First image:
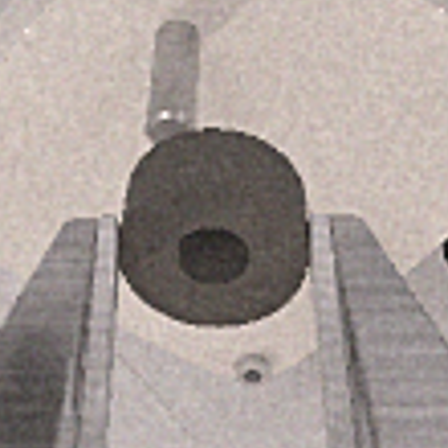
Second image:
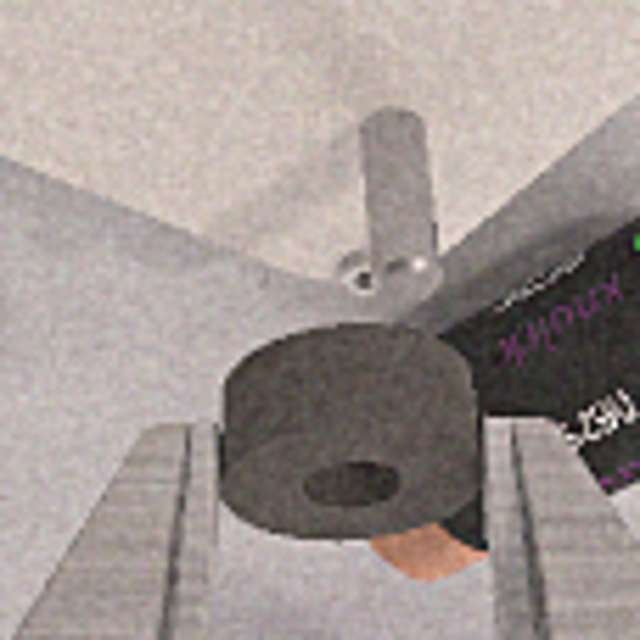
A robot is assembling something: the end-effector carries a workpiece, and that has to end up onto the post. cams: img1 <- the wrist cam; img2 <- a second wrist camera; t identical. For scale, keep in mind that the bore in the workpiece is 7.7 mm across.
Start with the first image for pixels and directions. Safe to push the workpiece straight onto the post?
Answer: No. Swing the workpiece's tail end 4° farther from the camera, pivoting on its leading end. Shift the workpiece 6 mm left. Then guide it straight on.
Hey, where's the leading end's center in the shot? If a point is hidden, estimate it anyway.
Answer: (216, 199)
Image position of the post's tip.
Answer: (170, 135)
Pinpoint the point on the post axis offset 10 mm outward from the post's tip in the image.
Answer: (164, 201)
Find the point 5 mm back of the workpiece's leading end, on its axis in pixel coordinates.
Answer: (214, 234)
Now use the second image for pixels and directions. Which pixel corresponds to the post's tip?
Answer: (407, 286)
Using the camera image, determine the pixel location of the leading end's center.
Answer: (346, 386)
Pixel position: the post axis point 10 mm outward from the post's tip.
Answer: (417, 391)
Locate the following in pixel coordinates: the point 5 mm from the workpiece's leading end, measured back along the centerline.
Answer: (350, 446)
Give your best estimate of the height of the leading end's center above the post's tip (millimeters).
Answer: 9
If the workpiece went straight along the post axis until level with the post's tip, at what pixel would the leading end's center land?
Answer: (341, 287)
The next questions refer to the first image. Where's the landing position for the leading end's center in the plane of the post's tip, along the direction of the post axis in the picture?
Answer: (217, 137)
